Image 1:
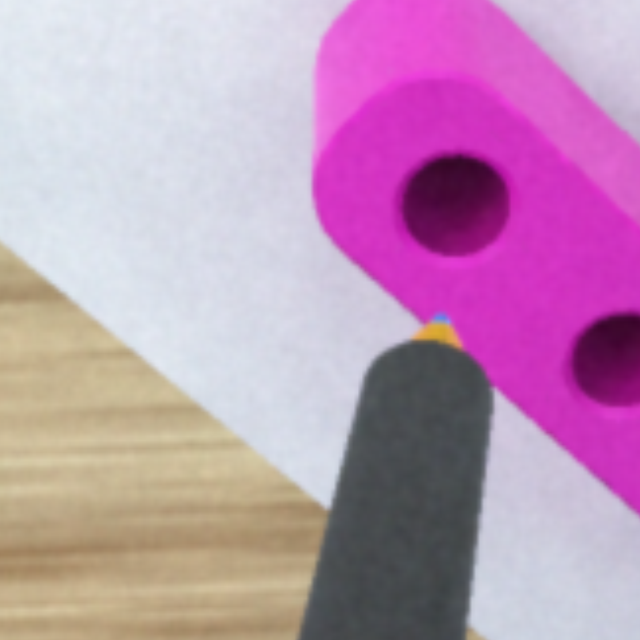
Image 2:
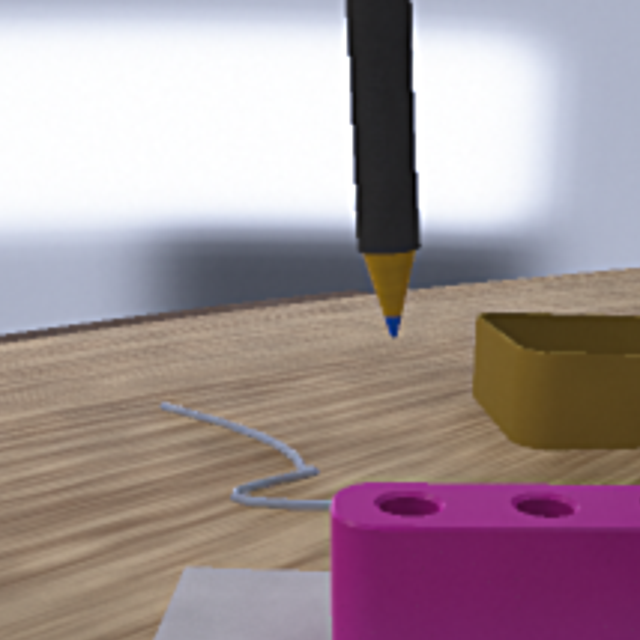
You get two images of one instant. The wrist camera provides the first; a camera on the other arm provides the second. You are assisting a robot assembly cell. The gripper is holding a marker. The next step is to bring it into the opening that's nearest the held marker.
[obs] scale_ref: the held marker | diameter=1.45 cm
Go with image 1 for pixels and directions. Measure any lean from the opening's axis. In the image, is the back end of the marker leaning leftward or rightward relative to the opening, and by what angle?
Leftward, 7.1°
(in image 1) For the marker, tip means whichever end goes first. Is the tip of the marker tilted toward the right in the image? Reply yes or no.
yes
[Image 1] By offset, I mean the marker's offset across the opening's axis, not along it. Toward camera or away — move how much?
3.7 mm away from the camera.
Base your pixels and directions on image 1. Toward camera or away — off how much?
3.7 mm toward the camera.
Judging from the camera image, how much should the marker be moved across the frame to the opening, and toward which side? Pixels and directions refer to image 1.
3.6 mm toward the right
